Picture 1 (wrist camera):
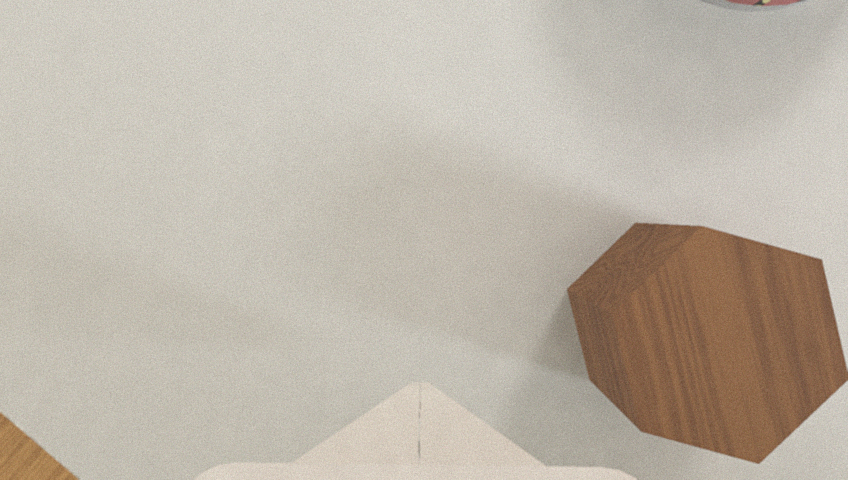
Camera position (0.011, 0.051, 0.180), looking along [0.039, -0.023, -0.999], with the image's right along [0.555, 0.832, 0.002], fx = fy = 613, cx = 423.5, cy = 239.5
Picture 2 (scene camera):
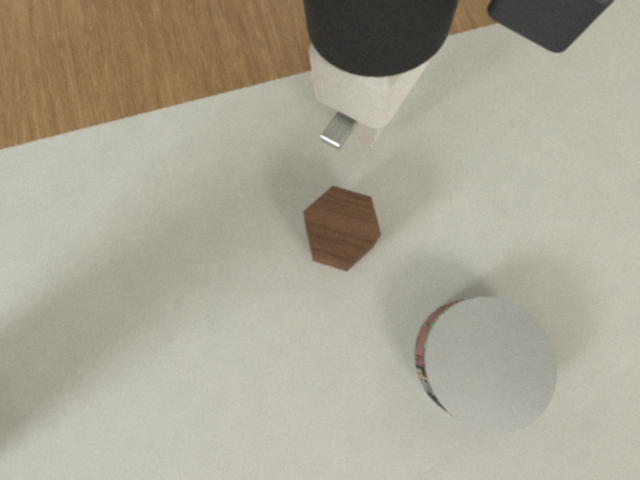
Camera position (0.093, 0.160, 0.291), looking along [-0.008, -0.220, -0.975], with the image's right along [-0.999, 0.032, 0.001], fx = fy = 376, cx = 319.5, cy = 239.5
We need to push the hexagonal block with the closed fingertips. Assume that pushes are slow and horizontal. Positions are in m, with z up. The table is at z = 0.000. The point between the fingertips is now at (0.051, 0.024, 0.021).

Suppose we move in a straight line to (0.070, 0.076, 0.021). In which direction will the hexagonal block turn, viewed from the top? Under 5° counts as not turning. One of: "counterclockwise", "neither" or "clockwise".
neither
